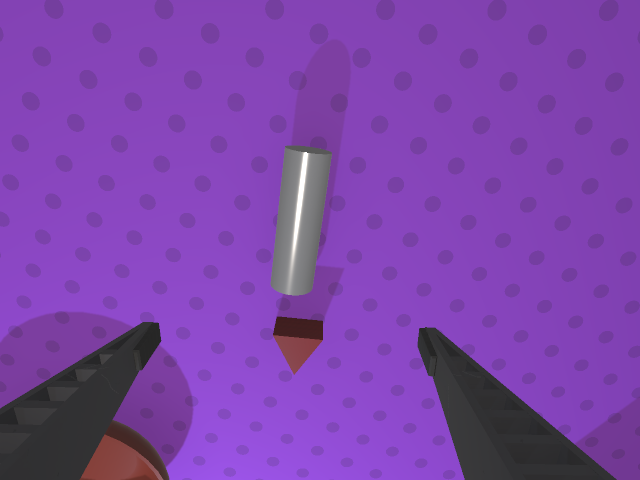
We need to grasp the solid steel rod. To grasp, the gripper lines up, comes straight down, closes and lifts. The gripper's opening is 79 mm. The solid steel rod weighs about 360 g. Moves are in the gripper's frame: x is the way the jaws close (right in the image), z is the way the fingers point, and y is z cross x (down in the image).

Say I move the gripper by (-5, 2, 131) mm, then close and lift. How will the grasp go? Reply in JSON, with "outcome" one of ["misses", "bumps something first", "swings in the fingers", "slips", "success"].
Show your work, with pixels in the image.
Open fingertips: (233, 216) and (362, 218)
Their height above the table: 5 mm
Way in: clear.
The fingers overlap it by 22 mm from their tips.
Width at the pads: 27 mm
Once gripped, the pads press on it about 5° from head-on.
Weight: about 360 g
Center of mass: (299, 221), 1 mm horizontally from the middle of where it's gripped
The pads can hold that.
Answer: {"outcome": "success"}

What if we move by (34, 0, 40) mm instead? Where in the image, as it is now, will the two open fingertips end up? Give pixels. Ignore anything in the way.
(283, 278) and (481, 282)

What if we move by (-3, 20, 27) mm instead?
(186, 337) and (390, 341)
